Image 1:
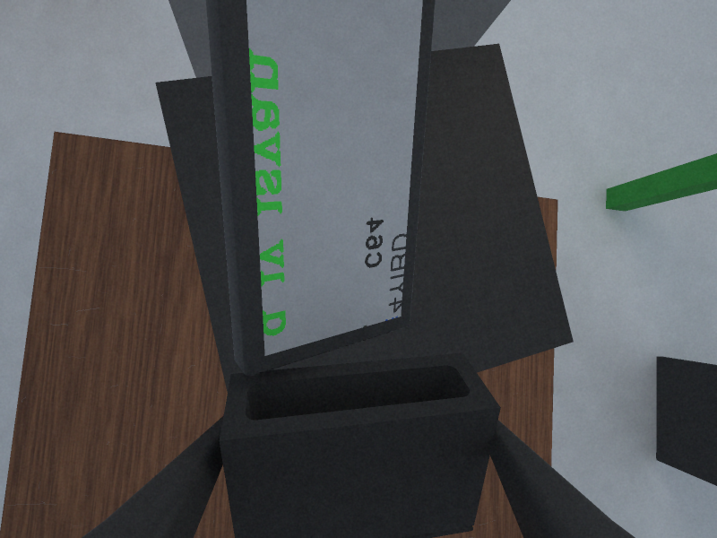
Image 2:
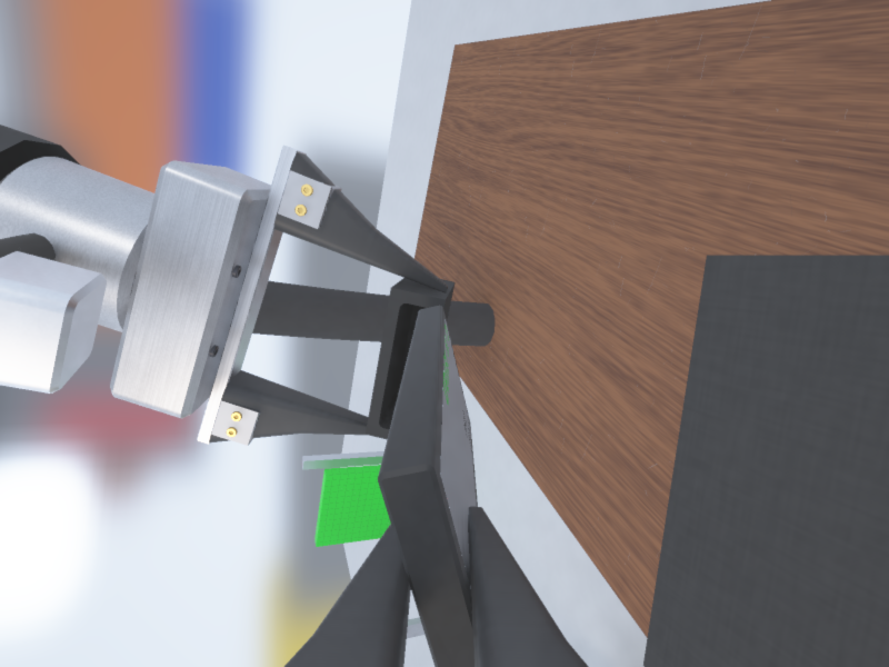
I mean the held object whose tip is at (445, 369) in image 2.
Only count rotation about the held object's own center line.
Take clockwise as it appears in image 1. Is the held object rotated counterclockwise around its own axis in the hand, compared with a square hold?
yes
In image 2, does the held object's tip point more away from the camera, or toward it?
away
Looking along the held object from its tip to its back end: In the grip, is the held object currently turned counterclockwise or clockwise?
clockwise
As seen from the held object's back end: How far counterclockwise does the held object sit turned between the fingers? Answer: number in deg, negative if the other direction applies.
14
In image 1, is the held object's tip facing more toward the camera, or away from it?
away
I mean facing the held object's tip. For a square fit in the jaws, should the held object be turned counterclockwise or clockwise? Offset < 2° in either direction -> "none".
counterclockwise
